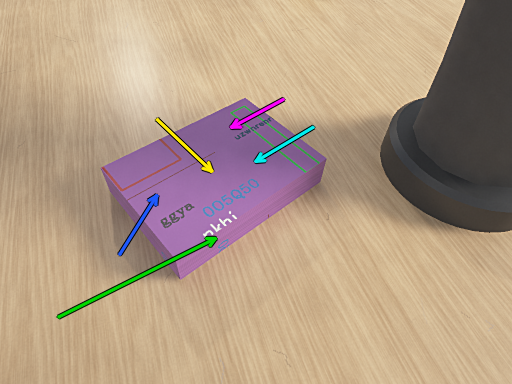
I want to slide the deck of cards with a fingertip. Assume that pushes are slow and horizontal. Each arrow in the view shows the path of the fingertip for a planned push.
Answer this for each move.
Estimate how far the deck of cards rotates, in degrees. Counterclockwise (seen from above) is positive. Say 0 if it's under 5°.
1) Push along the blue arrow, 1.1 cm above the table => -13
